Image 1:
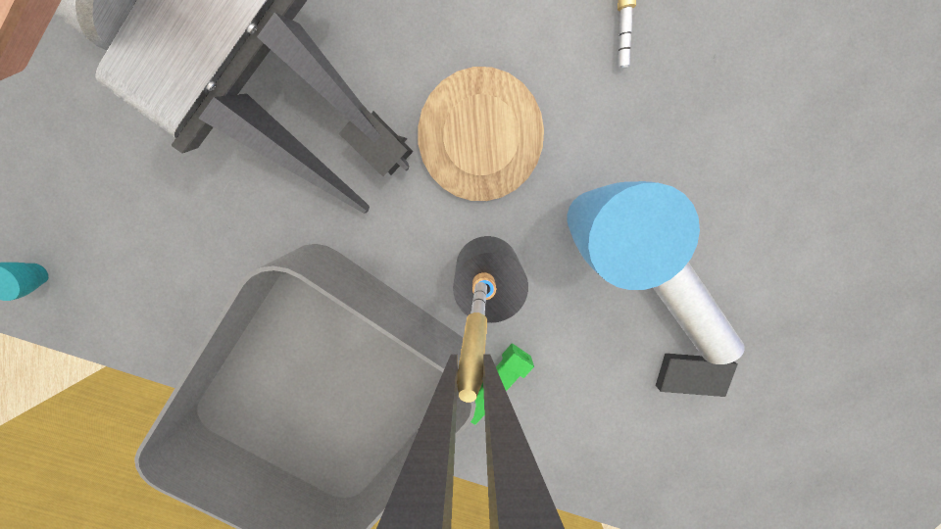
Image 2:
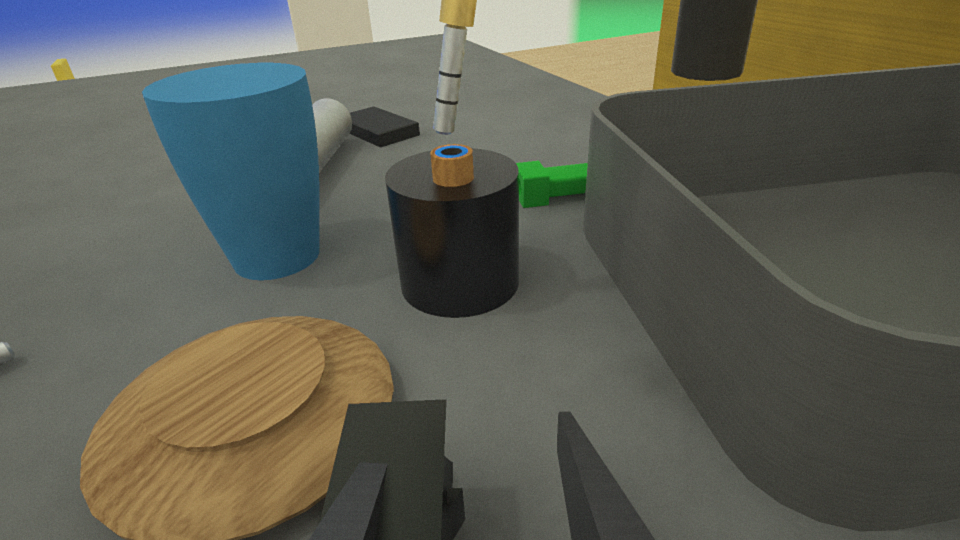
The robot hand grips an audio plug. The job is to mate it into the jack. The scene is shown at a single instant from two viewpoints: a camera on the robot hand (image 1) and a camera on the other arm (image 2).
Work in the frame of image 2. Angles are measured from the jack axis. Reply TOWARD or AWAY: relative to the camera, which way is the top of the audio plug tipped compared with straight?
AWAY
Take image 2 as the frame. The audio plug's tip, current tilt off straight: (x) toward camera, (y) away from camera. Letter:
x
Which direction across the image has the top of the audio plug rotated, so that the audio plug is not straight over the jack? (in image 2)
Right
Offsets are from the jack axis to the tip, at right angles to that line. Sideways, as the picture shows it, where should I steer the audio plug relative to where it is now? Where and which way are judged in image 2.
Further right
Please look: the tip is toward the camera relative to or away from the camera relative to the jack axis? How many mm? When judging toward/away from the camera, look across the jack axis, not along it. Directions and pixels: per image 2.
4.6 mm toward
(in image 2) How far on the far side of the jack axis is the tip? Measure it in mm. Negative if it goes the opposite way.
-4.6
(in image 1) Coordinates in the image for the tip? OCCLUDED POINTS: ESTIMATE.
[481, 286]
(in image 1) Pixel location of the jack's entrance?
[484, 289]
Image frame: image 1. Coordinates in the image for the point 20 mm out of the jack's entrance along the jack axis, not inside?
[485, 303]
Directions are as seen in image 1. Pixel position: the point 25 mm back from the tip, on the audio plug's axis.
[477, 314]
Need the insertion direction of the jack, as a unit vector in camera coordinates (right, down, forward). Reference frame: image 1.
[0.00, -0.29, 0.96]
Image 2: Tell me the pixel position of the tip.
[443, 132]
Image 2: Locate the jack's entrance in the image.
[451, 151]
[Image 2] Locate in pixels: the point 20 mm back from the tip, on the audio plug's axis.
[451, 62]
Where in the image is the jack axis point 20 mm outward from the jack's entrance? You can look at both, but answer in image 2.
[446, 86]
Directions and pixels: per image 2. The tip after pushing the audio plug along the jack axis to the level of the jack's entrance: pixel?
[445, 157]
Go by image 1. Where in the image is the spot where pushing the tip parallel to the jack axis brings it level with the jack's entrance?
[480, 281]
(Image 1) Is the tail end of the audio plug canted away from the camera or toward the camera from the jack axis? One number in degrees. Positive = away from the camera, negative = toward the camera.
10
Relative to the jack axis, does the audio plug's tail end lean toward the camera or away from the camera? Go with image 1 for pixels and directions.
Away
